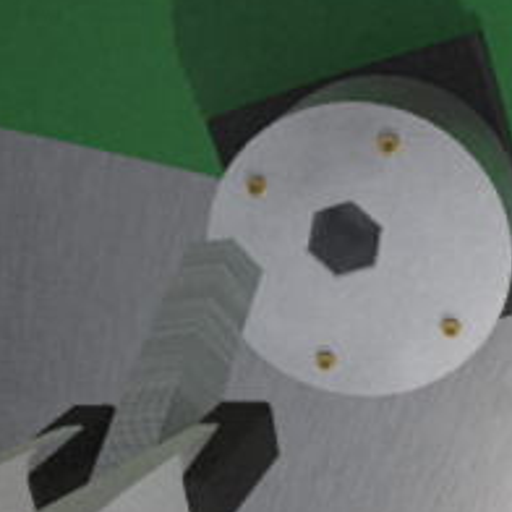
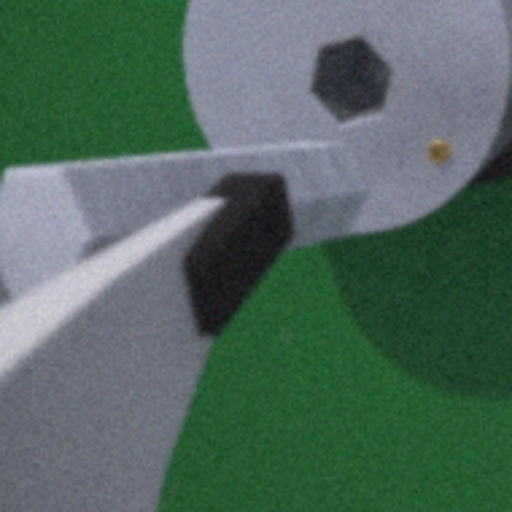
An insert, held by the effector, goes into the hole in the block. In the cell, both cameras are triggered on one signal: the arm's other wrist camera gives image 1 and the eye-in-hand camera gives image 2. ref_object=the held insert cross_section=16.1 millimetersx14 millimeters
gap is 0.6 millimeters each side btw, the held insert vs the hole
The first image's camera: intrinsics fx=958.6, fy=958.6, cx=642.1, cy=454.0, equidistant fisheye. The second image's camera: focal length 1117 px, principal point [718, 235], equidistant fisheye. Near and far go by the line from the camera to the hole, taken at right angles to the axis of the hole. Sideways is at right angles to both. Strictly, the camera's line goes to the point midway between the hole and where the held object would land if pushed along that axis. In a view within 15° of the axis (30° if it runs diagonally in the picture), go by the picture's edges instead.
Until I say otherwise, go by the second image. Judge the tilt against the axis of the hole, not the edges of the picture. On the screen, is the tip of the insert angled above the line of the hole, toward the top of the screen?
No
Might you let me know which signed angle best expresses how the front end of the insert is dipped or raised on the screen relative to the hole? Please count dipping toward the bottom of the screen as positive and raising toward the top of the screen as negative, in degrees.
+11°
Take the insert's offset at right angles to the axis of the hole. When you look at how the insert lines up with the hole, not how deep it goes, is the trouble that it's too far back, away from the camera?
No
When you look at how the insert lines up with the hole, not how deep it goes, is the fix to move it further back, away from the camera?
Yes
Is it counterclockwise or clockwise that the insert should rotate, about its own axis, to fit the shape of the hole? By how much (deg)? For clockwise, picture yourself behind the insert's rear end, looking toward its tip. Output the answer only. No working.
13° counterclockwise
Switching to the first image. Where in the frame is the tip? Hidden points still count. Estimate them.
[220, 273]
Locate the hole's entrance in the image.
[342, 239]
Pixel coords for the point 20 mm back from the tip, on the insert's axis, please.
[194, 341]
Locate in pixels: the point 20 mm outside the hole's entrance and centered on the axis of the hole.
[320, 274]
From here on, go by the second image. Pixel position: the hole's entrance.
[349, 81]
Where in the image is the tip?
[326, 188]
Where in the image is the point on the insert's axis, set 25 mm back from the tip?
[241, 202]
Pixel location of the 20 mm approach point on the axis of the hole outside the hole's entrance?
[307, 100]
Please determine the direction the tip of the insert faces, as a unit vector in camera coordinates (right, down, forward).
[0.14, -0.11, 0.98]
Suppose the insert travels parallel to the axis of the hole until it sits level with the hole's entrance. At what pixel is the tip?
[410, 132]
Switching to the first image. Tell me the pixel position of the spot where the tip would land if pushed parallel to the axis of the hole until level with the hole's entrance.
[284, 200]
